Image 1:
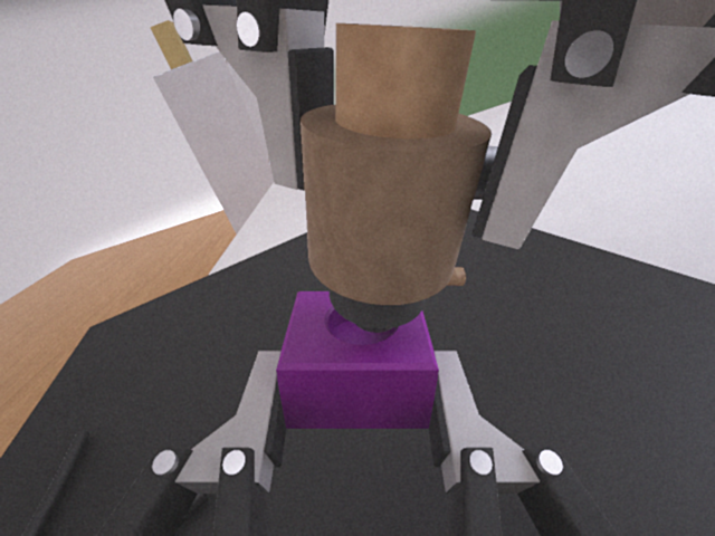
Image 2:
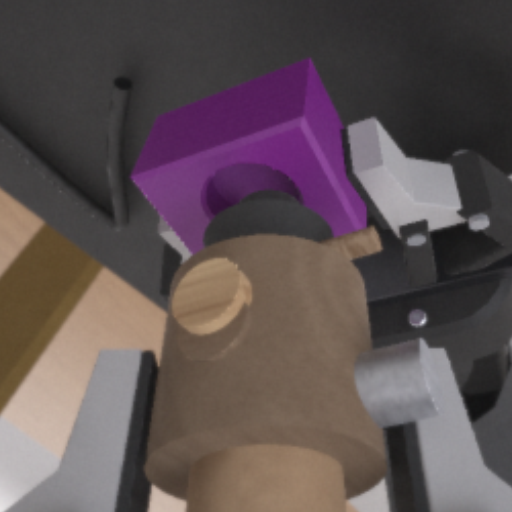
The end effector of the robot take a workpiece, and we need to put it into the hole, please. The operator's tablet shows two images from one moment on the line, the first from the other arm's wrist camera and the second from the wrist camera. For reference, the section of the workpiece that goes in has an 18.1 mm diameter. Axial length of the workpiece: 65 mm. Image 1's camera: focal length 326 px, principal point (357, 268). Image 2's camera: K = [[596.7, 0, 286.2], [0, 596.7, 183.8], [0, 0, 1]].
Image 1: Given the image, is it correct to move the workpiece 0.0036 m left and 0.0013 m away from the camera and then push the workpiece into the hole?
No. Tilt the workpiece's back end 2.8° left and 7.2° away from the camera, pivoting on its tip. Then make that move, and guide it straight in.
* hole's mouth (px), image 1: (361, 318)
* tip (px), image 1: (374, 314)
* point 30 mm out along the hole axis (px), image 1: (362, 220)
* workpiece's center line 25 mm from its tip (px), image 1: (382, 238)
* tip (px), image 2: (269, 212)
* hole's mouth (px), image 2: (252, 203)
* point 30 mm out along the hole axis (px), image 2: (229, 322)
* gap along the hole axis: 0.0025 m
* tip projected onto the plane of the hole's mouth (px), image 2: (270, 204)
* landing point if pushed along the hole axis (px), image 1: (374, 321)
